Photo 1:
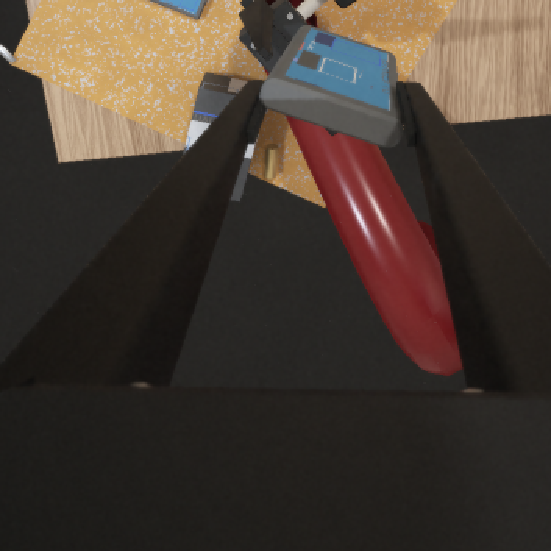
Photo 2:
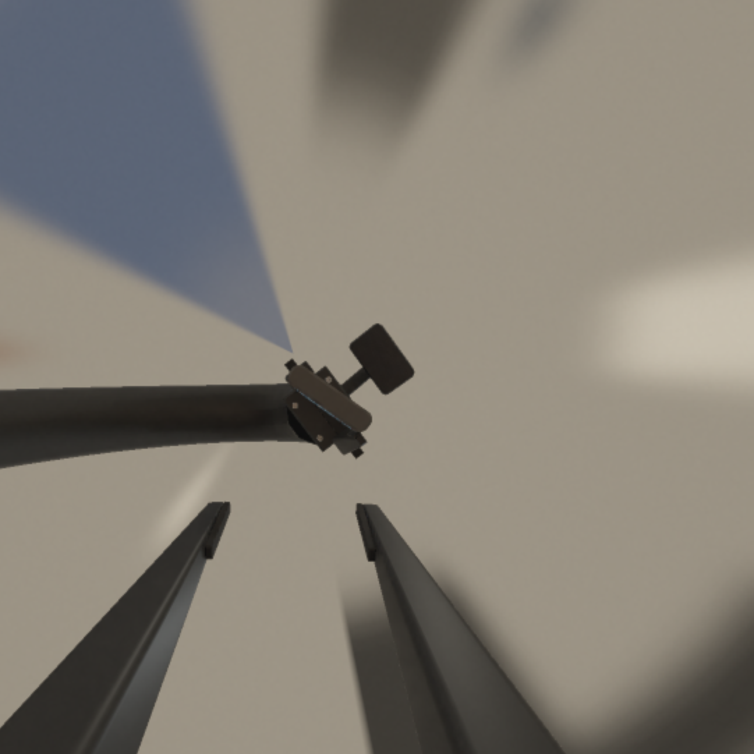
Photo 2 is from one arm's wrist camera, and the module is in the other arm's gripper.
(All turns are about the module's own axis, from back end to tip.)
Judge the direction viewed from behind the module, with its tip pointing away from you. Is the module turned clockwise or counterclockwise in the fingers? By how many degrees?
clockwise, 17 degrees

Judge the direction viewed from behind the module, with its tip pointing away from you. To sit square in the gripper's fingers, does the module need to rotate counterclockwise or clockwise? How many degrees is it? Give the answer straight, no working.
counterclockwise, 17 degrees

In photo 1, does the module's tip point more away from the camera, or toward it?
away

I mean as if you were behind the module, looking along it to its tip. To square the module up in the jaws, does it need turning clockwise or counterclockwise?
counterclockwise

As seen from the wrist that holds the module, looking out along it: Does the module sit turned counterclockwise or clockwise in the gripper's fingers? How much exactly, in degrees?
clockwise, 17 degrees
